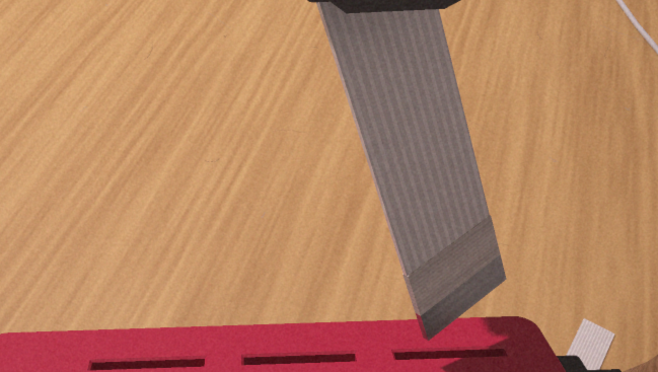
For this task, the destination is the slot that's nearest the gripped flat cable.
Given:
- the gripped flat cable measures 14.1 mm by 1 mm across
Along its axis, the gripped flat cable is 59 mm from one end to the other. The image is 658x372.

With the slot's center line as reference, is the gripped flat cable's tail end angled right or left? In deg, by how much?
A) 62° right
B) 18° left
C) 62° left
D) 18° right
B
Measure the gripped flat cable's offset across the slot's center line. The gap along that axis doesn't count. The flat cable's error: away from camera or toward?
Away from the camera.
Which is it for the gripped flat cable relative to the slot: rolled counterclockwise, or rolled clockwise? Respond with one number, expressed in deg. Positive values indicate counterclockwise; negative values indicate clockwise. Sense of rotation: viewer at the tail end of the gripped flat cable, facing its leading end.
+30
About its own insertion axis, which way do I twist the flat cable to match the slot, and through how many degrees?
Clockwise, through 30 degrees.
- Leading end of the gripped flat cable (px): [465, 307]
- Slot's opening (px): [450, 352]
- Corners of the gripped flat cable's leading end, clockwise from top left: [423, 337], [500, 276], [506, 279], [428, 340]
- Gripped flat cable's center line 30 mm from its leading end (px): [405, 95]
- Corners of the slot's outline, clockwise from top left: [393, 350], [504, 346], [508, 354], [396, 358]
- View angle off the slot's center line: 50°
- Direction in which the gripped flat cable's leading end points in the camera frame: [0.34, 0.85, 0.40]
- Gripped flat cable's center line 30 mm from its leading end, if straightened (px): [500, 82]
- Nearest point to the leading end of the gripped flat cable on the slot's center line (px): [456, 311]
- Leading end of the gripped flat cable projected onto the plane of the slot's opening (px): [459, 348]
